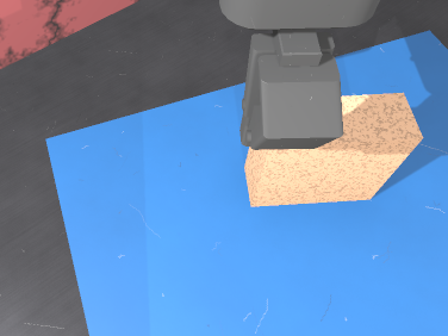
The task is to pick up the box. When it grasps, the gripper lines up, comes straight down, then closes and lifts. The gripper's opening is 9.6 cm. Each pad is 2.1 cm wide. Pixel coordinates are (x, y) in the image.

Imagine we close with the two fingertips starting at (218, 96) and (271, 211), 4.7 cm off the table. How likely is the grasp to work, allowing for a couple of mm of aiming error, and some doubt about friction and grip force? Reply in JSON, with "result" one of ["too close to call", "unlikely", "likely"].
{"result": "too close to call"}
